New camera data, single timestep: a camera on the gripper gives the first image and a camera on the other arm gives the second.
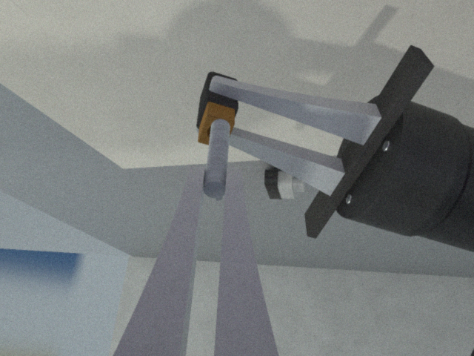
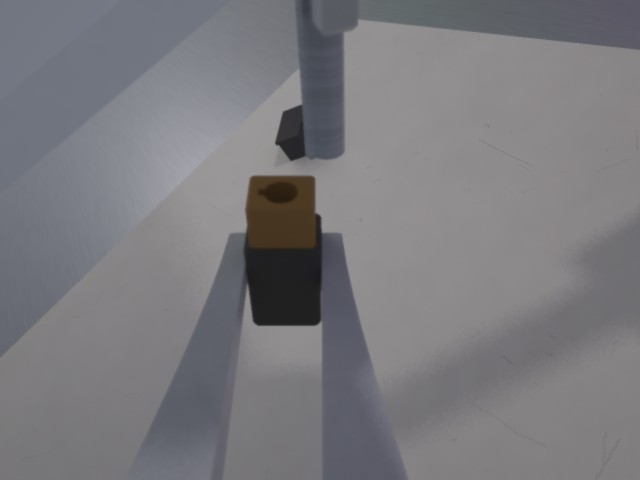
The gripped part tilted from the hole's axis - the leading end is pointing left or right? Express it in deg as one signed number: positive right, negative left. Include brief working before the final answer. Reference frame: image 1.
Leading end at (220, 127)
30 mm back along its center line: (215, 177)
If it were straight, that would be at (218, 175)
The difference has a component of 2.1 px left
At about 2.95 px/mm, that's 2.1 / 2.95 = 0.7 mm
Its tail end leans asin(0.7 / 30) = 1° that way, so its leading end points right
=> +1
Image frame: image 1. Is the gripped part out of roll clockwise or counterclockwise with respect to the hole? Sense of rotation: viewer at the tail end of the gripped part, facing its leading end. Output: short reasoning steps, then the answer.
Across its leading end, its midline runs from (211, 129) to (229, 124)
Matched to the hole, that would run from (211, 124) to (229, 129)
So it's rolled about 37° counterclockwise
=> Counterclockwise
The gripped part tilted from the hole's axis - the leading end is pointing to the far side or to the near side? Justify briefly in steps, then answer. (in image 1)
Leading end at (220, 127)
30 mm back along its center line: (215, 177)
If it were straight, that would be at (218, 175)
The difference has a component of 2.3 px to the far side
At about 2.28 px/mm, that's 2.3 / 2.28 = 1.0 mm
Its tail end leans asin(1.0 / 30) = 2° that way, so its leading end points to the near side
=> Near side
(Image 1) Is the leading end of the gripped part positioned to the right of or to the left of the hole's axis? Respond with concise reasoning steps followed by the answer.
Leading end at (220, 127), hole at (215, 132)
Gap along the axis ≈ 10.7 mm
Pushed straight in, it lands at (221, 113)
Its miss has a component of 4.1 px right
Scale that way ≈ 2.37 px/mm
Offset = 4.1 / 2.37 = 1.7 mm
=> Right
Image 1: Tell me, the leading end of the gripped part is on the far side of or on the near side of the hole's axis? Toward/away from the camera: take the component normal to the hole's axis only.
Near side
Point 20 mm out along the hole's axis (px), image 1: (214, 161)
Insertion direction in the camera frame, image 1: [0.00, -0.64, 0.77]
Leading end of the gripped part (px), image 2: (327, 149)
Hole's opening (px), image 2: (281, 191)
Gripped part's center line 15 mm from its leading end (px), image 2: (325, 83)
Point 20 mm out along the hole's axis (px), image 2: (276, 112)
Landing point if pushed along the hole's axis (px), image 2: (326, 189)
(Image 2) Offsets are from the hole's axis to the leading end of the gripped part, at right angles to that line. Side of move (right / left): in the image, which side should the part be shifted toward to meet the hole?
Left
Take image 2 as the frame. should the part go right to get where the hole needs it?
no
